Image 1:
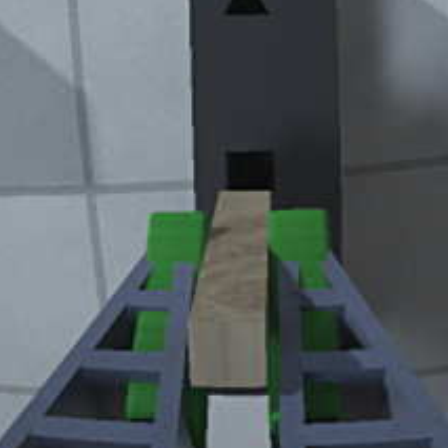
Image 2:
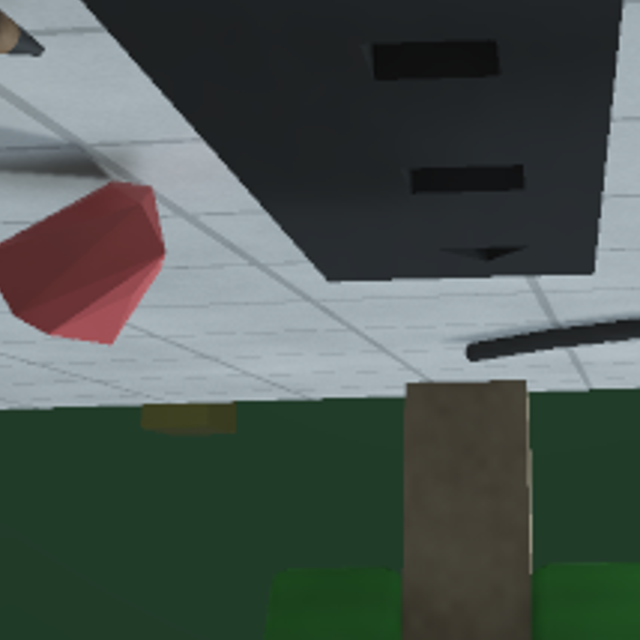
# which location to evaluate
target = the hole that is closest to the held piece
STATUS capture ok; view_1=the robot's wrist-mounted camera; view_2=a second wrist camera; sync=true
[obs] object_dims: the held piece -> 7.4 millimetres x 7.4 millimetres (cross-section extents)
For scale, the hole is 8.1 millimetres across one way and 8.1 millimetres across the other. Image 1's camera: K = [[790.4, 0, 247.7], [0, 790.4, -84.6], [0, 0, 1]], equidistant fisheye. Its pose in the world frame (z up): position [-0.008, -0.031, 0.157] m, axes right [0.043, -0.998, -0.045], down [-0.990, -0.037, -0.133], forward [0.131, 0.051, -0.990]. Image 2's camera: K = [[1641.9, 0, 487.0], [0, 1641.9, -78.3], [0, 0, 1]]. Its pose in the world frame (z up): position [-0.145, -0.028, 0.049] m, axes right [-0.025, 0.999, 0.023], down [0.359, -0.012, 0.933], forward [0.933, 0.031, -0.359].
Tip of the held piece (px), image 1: (245, 214)
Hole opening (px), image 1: (250, 174)
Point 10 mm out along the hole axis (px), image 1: (247, 186)
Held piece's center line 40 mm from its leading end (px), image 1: (229, 337)
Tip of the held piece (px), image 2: (468, 392)
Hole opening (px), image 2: (464, 179)
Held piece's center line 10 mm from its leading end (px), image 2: (470, 561)
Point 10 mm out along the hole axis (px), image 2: (467, 329)
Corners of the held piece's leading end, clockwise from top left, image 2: (404, 382), (526, 379), (528, 401), (415, 403)
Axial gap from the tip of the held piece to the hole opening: 14 mm
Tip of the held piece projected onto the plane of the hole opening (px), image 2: (464, 168)
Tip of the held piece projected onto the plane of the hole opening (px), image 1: (249, 194)
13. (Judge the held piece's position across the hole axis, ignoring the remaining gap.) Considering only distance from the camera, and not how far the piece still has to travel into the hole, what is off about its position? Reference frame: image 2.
It is too close to the camera
